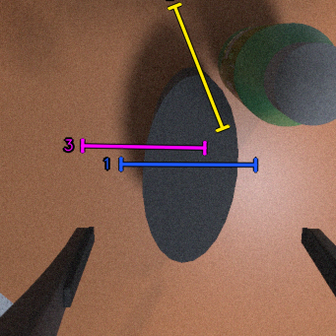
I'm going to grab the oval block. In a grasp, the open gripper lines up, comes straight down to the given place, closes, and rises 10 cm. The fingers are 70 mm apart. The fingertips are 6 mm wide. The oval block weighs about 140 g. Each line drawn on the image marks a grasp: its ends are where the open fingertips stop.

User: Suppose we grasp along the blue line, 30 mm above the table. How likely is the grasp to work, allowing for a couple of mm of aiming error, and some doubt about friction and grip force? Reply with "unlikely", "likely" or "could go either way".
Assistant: likely
